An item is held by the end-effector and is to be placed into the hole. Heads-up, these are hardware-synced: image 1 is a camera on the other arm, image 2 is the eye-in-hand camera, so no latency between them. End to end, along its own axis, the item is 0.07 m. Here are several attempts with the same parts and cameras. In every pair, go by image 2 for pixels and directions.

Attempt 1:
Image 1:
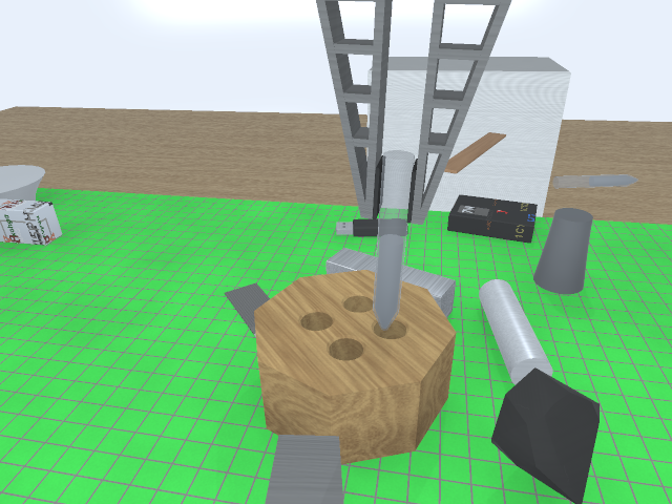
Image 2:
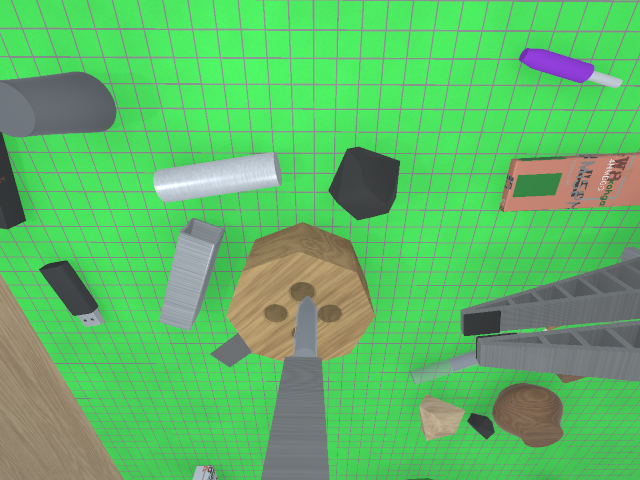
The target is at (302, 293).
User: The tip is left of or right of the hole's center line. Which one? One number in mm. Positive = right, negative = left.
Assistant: 3
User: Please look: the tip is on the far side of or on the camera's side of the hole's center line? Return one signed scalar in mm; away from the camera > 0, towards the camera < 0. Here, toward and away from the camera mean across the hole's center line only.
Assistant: 2
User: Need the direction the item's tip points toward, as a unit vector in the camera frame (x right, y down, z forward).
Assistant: [-0.01, -0.43, 0.90]

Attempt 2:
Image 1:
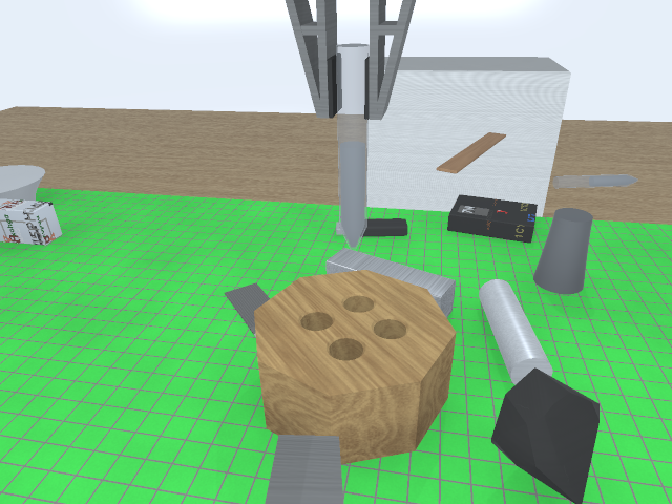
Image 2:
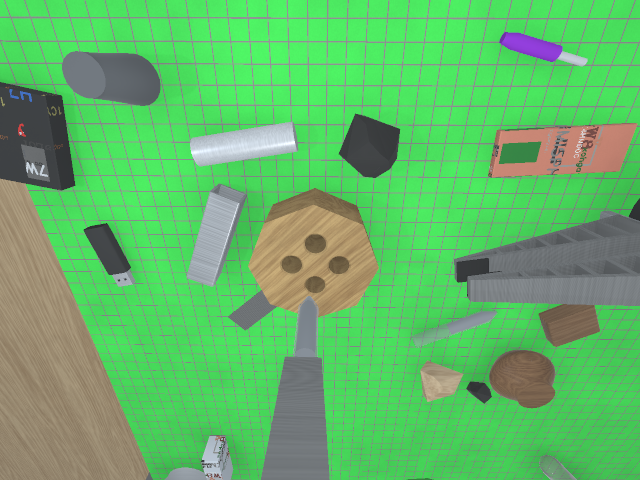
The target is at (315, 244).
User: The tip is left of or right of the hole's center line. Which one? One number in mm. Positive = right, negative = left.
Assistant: -2
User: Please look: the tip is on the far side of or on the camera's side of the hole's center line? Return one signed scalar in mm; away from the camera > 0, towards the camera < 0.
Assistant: 15
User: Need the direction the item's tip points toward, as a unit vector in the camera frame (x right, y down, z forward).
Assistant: [0.01, -0.43, 0.90]

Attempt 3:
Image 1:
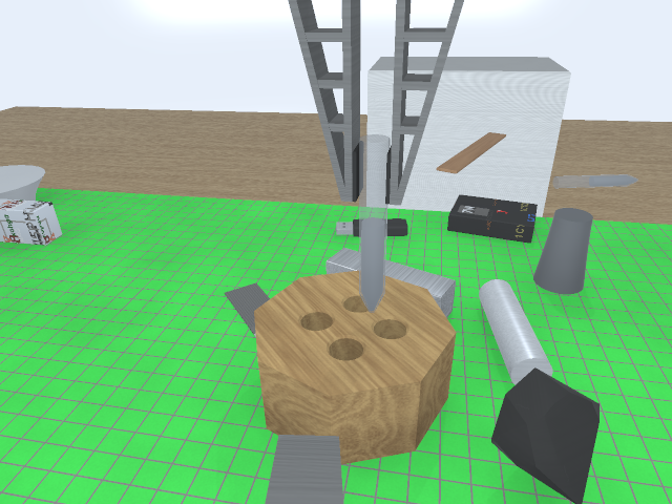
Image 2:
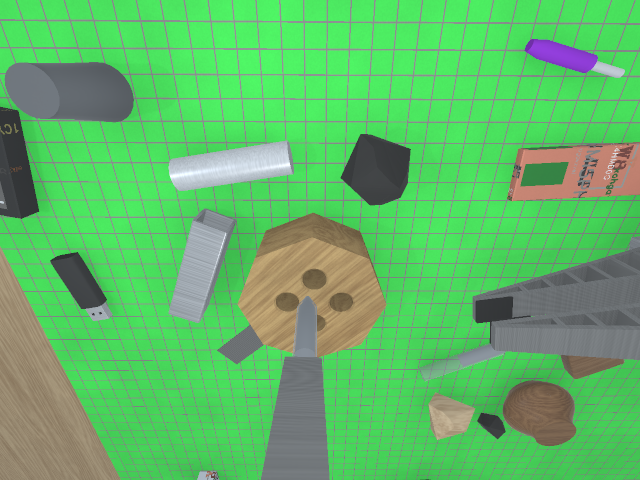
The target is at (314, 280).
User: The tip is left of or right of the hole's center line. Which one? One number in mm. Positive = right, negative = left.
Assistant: -3
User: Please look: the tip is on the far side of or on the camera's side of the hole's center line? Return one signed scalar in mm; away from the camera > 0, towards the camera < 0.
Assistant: 8
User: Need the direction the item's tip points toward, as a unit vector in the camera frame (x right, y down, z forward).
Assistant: [-0.01, -0.43, 0.90]

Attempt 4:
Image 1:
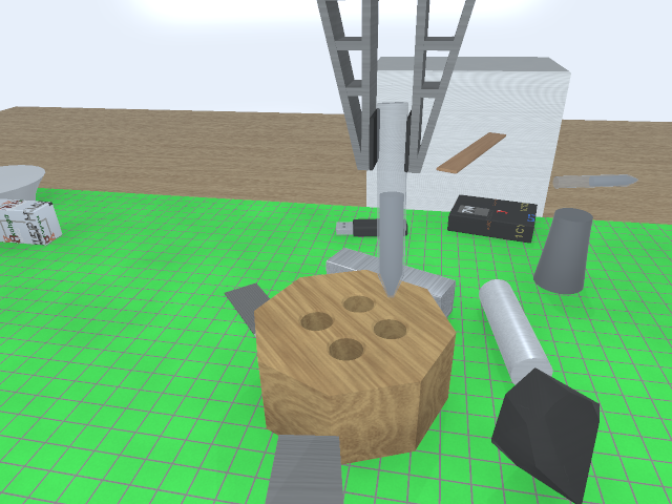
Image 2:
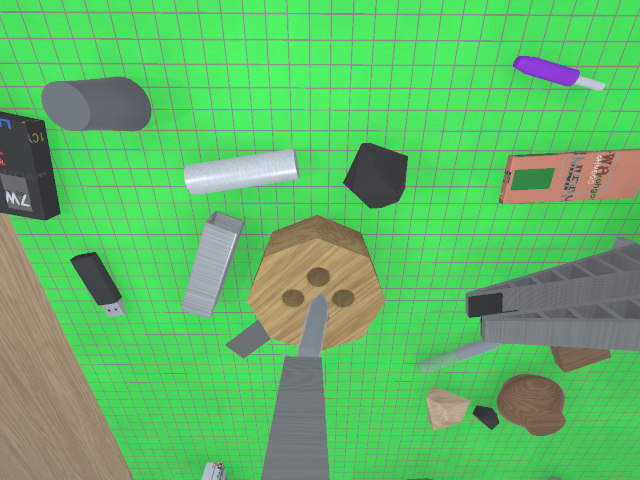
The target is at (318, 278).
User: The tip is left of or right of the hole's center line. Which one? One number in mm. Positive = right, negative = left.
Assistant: 2
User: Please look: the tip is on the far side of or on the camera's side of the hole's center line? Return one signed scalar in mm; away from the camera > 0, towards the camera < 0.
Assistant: 0
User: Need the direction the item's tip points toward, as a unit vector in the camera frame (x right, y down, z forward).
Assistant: [0.15, -0.46, 0.88]
